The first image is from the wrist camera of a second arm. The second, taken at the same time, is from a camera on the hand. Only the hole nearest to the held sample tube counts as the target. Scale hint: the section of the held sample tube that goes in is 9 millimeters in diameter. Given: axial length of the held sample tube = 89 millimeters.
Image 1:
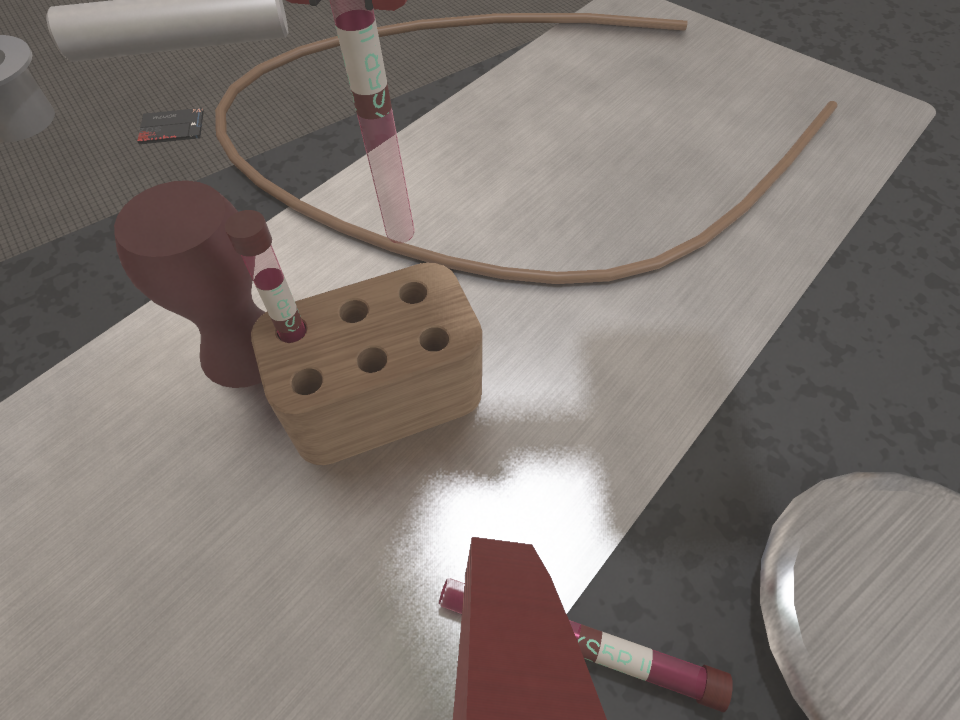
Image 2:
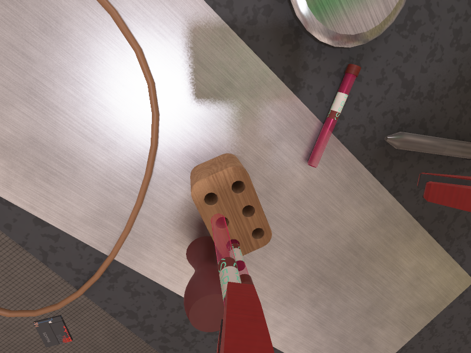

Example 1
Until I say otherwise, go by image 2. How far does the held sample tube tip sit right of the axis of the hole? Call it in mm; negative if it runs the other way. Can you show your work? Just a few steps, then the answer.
Tip at (217, 219), hole at (211, 199)
Gap along the axis ≈ 30.3 mm
Pushed straight in, it lands at (213, 200)
Its miss has a component of 1.8 px right
Scale that way ≈ 1.36 px/mm
Offset = 1.8 / 1.36 = 1.3 mm
Answer: 1.3

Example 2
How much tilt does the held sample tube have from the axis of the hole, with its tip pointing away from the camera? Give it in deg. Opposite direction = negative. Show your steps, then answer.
If it were straight, the held sample tube would be seen about 28° from end-on
It's seen about 30° from end-on
Its back end leans 30 - 28 = 2° away from the camera, so its tip points towards the camera
Answer: -2

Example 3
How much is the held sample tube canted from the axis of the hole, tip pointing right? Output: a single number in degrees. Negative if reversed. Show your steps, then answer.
Tip at (217, 219)
50 mm back along its center line: (228, 272)
If it were straight, that would be at (229, 268)
The difference has a component of 2.0 px left
At about 2.16 px/mm, that's 2.0 / 2.16 = 0.9 mm
Its back end leans asin(0.9 / 50) = 1° that way, so its tip points right
Answer: 1

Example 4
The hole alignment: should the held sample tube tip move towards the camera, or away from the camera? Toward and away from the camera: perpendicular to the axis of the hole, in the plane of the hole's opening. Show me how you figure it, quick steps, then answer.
Image 2: tip at (217, 219), hole at (211, 199)
Image 1: tip at (400, 234), hole at (412, 291)
Let g be the gap along the axis, d the offset away from image 2's camera, and s the offset to the right in image 2
s ≈ 1.4 mm
In image 2 it looks 13.2 mm out along the axis: 0.4 g + 0.92 d - 0.01 s = 13.2
In image 1 it looks 18.3 mm out along the axis: 0.64 g - 0.02 d - 0.77 s = 18.3
Solving: g = 30.3 mm, d = 1.2 mm
Answer: Towards
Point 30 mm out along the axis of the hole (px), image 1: (404, 231)
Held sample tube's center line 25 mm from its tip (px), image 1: (386, 169)
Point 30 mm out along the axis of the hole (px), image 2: (215, 217)
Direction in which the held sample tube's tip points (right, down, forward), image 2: [-0.16, -0.36, 0.92]
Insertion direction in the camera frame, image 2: [-0.17, -0.31, 0.94]
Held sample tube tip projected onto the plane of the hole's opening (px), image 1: (409, 295)

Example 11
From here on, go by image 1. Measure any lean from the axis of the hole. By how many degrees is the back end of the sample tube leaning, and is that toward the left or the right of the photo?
3°, toward the left.
